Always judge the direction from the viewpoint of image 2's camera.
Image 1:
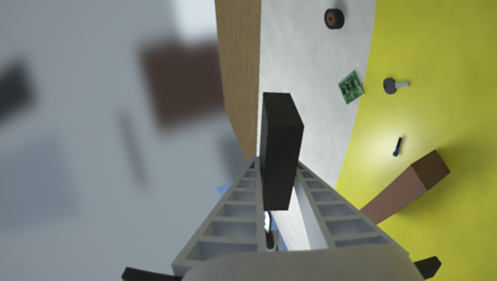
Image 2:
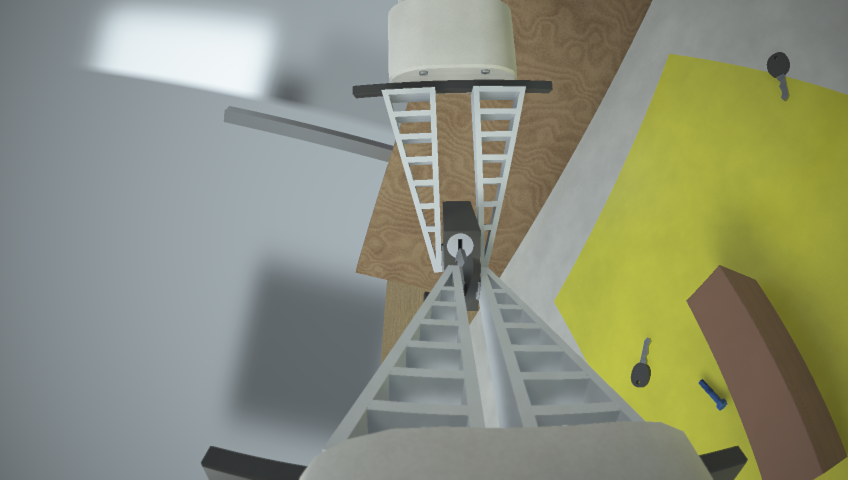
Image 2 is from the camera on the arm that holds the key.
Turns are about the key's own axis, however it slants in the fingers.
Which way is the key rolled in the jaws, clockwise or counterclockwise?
clockwise
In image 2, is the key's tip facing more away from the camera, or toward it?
away
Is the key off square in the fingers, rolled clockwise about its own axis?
yes
